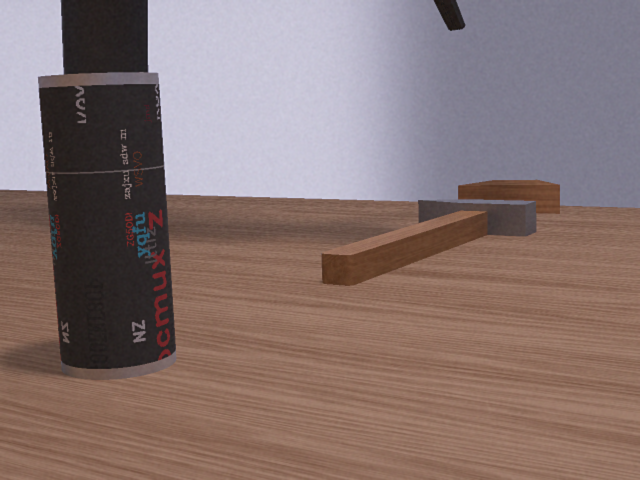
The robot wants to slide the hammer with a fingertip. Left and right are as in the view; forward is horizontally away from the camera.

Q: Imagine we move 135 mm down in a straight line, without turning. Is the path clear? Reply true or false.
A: true
